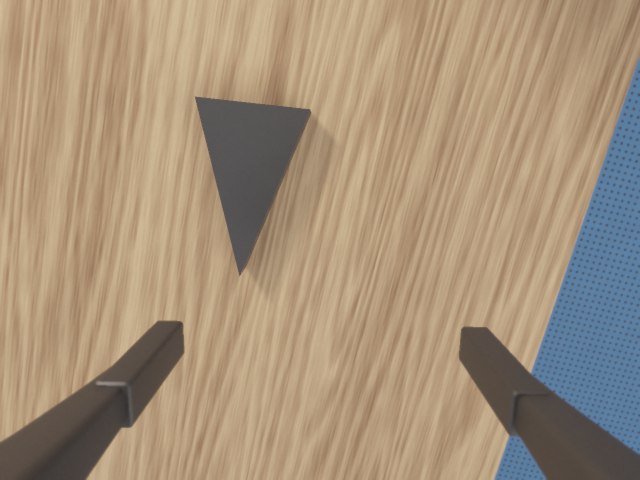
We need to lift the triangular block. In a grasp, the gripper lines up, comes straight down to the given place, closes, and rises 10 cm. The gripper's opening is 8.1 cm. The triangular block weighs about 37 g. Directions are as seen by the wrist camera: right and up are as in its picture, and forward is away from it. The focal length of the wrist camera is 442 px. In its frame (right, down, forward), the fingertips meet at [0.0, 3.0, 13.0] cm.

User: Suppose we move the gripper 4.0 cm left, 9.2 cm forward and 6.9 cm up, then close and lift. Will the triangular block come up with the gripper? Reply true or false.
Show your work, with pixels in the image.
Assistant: Open fingertips: [161, 159] and [322, 161]
Their height above the table: 0.8 cm
Way in: clear.
The fingers overlap it by 1.0 cm from their tips.
Width at the pads: 3.9 cm
Once gripped, the pads press on it about 20° from head-on.
Weight: about 37 g
Center of mass: [251, 163], 0.1 cm horizontally from the middle of where it's gripped
The pads can hold that.
Answer: true

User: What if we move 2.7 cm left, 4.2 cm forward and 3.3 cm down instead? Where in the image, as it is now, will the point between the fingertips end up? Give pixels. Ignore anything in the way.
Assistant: [251, 400]

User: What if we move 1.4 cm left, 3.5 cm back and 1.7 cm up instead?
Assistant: [256, 300]

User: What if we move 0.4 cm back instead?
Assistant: [321, 343]

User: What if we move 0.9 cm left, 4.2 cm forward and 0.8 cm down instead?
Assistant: [298, 336]
